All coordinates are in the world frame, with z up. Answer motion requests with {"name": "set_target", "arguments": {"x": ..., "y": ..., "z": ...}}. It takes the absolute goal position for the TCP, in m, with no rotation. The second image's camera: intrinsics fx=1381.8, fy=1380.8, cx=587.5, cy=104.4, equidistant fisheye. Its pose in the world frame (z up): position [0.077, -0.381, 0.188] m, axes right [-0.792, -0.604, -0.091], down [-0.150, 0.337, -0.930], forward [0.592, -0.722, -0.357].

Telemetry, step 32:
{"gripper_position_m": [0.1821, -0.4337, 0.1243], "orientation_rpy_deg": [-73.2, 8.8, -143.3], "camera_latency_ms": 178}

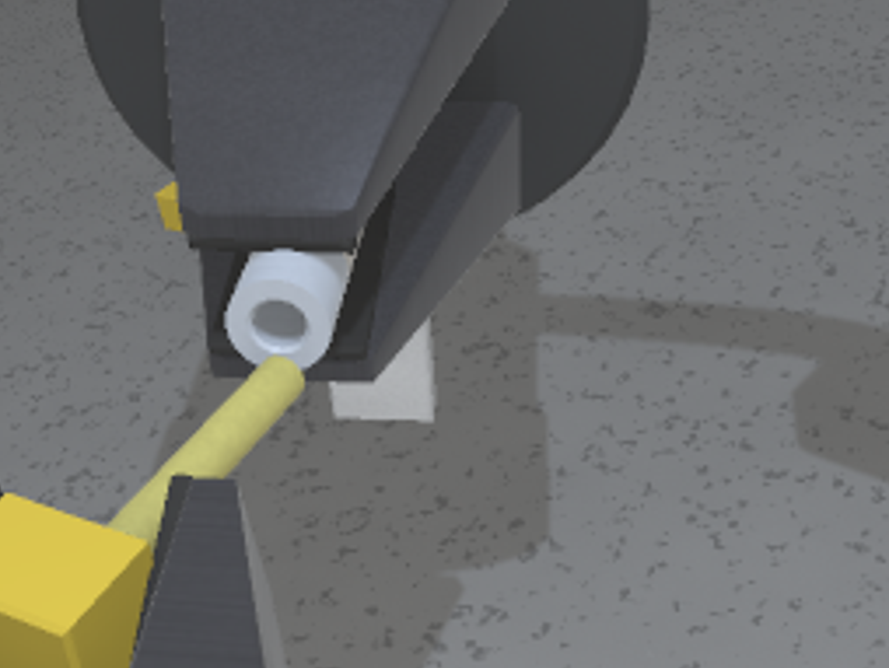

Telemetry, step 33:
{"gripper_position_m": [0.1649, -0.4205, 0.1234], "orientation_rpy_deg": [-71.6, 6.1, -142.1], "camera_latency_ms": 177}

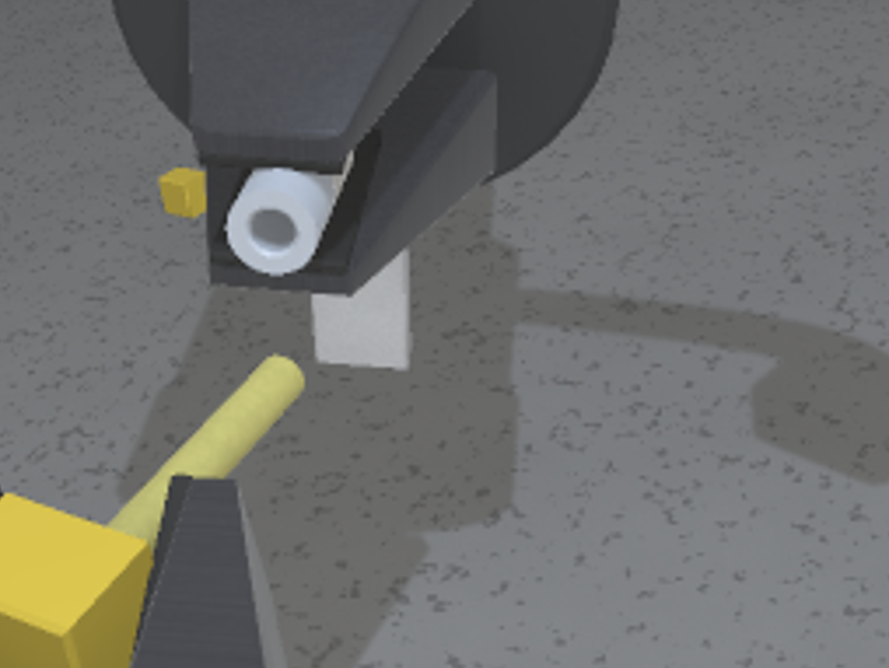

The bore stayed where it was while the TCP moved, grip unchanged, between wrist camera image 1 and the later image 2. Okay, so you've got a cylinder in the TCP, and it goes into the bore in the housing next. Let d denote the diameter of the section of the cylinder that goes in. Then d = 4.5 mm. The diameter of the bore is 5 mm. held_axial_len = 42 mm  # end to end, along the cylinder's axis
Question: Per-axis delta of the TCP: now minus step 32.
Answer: [-0.0172, 0.0132, -0.0009]
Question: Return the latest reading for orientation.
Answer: [-71.6, 6.1, -142.1]
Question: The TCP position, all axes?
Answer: [0.1649, -0.4205, 0.1234]
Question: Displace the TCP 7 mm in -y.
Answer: {"name": "set_target", "arguments": {"x": 0.1649, "y": -0.4275, "z": 0.1234}}
